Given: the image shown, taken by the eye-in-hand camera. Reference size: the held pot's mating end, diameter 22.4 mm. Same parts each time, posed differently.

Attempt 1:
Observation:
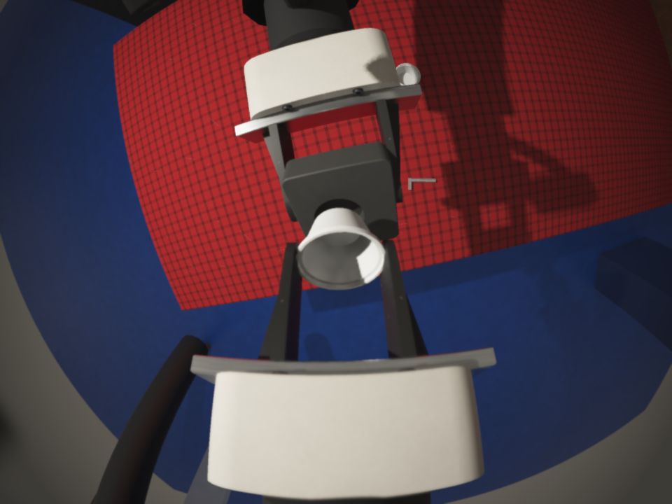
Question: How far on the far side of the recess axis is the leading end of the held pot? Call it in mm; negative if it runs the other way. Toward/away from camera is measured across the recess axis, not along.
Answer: -5.5
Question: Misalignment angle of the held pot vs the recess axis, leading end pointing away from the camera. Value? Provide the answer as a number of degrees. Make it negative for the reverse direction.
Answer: 4
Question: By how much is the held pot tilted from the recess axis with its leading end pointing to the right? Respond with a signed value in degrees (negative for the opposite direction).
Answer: -1
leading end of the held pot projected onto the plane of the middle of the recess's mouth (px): (338, 209)

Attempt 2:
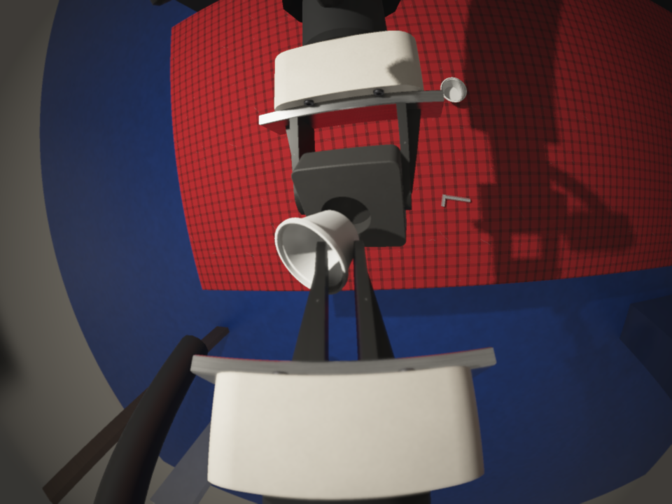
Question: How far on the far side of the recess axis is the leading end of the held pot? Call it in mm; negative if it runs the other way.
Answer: -2.7
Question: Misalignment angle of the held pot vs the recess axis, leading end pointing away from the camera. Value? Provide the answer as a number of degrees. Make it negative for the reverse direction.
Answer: 2
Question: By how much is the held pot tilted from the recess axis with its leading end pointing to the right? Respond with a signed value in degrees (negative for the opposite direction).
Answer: 24
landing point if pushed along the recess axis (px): (342, 211)

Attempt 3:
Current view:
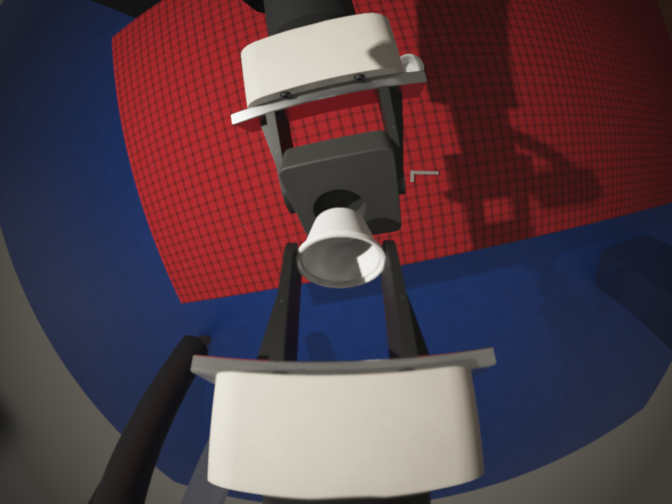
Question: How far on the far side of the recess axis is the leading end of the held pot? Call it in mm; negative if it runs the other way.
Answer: 0.0
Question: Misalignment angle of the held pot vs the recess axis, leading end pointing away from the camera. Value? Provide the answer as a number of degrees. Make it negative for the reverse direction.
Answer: 0
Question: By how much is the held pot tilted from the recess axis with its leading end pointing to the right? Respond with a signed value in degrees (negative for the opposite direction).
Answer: 0
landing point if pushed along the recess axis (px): (339, 209)

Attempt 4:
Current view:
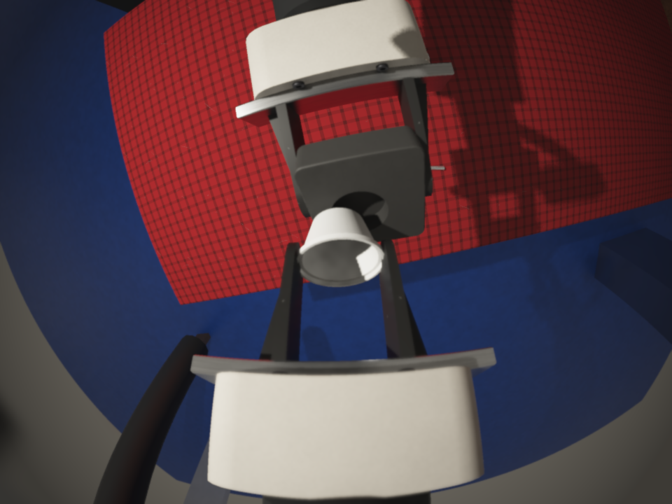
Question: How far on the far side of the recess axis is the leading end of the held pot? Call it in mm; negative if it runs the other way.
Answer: 6.2
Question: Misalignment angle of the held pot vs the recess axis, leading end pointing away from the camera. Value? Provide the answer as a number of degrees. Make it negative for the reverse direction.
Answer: -1
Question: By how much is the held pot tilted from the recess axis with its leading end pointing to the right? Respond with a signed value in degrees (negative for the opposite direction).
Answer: -1
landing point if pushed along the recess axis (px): (337, 225)

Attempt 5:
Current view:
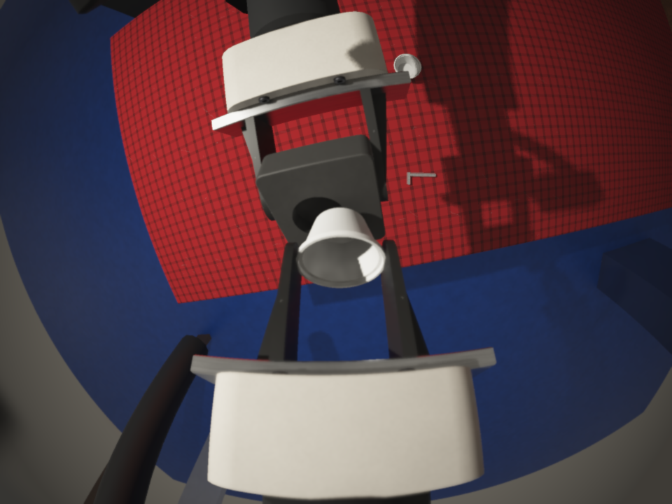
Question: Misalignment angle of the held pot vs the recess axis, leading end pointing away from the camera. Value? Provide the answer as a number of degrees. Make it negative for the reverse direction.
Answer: 0
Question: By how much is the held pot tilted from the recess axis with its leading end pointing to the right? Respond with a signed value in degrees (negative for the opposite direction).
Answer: -1
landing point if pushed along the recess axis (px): (339, 218)

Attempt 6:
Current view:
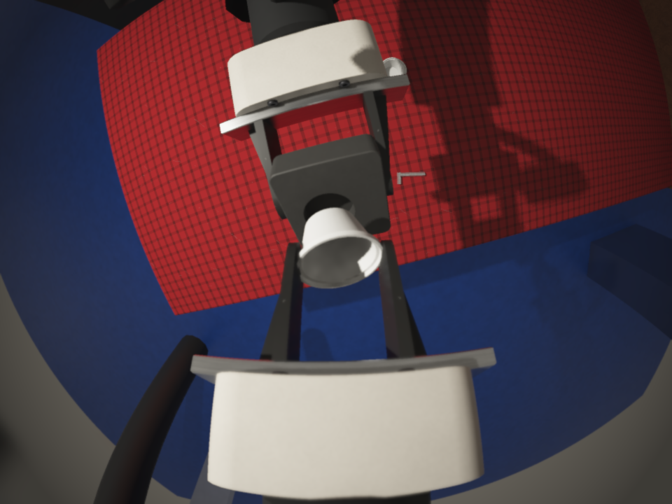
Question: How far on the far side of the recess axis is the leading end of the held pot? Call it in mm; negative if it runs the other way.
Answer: -3.0
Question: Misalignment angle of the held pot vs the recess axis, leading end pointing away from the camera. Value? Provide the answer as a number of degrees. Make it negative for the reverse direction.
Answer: -2
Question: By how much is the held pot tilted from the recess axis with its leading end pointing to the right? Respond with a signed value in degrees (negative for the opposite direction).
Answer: -8
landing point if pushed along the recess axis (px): (329, 208)

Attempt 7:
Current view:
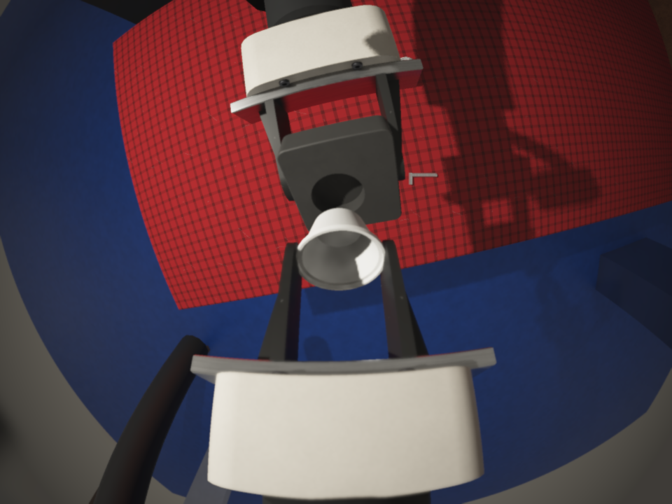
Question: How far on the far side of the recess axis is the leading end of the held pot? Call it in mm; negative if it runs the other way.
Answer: 8.0
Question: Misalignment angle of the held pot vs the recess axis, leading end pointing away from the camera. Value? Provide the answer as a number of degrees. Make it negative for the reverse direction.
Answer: 4
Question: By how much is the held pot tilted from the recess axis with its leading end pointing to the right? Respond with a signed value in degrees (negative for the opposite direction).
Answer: -1
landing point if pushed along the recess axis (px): (338, 209)

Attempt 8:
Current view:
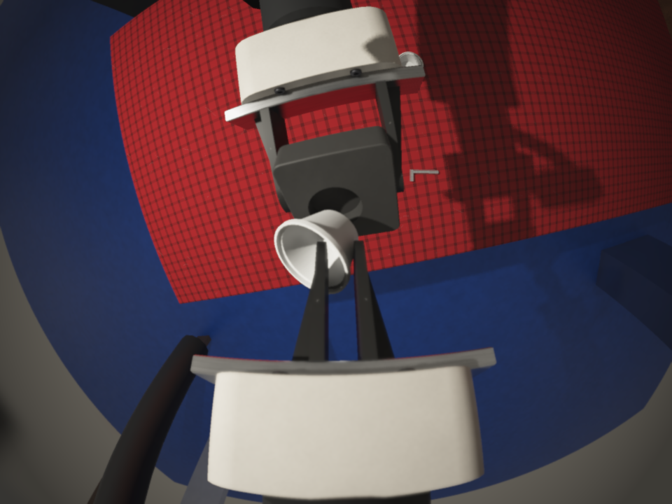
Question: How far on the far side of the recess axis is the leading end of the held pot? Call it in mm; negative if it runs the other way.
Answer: 5.0
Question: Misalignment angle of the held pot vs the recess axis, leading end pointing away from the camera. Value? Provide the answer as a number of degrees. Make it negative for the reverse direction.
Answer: 9
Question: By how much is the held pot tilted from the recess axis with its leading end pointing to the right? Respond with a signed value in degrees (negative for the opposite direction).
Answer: 32
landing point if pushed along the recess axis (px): (335, 216)
